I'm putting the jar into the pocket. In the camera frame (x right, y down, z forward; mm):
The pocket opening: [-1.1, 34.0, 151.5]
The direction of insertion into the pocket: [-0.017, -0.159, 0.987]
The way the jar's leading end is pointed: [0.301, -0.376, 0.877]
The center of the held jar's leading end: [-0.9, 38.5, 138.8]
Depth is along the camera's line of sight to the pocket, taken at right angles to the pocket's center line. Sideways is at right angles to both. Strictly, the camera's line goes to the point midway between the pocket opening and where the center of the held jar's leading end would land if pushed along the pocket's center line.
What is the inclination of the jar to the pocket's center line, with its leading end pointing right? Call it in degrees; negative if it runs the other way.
18.8
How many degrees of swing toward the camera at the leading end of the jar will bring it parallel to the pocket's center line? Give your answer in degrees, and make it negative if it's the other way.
-13.7
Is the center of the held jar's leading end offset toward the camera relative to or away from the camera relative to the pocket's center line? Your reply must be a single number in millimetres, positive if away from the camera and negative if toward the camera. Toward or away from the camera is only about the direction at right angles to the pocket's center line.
2
